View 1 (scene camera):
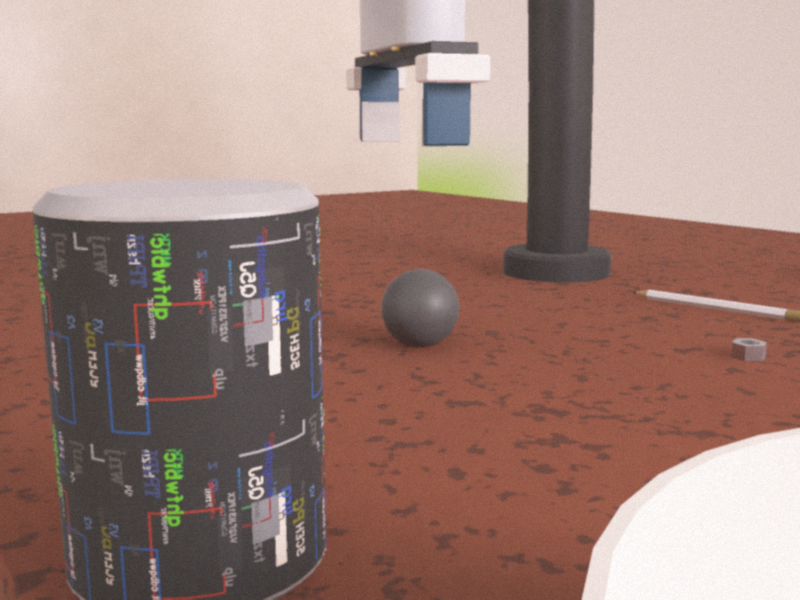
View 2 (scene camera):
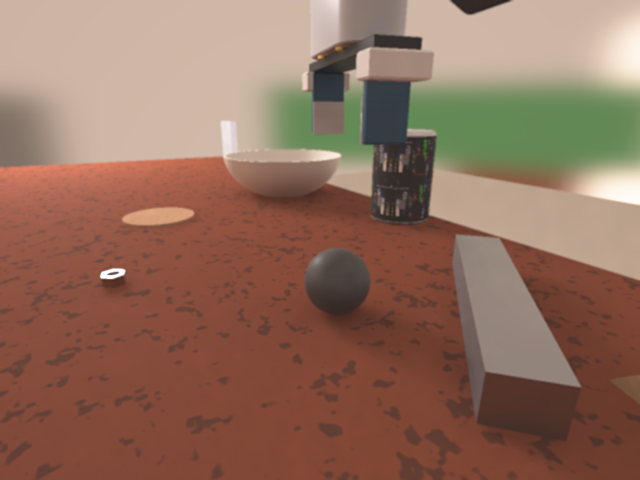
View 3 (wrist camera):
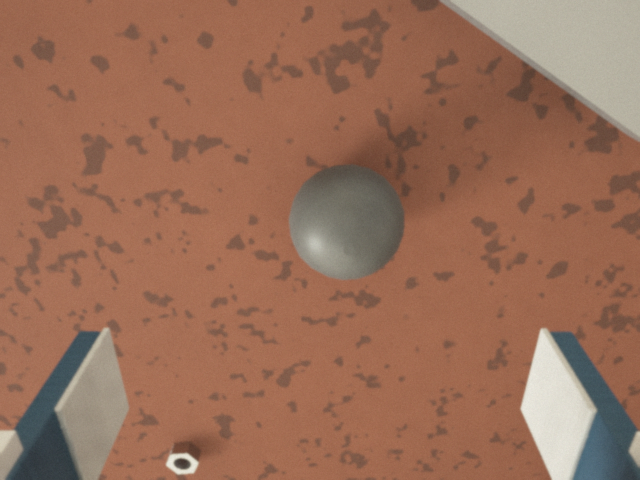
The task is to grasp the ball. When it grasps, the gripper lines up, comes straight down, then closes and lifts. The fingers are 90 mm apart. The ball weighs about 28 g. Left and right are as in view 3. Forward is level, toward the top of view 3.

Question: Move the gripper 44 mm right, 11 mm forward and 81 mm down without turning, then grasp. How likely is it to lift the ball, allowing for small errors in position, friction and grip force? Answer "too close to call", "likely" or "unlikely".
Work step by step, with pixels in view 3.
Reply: Open fingertips: (320, 185) and (578, 184)
Their height above the table: 34 mm
Way in: a finger hits the ball at (319, 221).
Answer: unlikely

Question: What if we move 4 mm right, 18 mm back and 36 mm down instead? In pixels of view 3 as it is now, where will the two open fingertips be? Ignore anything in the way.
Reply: (188, 333) and (490, 333)

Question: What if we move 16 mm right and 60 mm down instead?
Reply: (233, 240) and (512, 240)
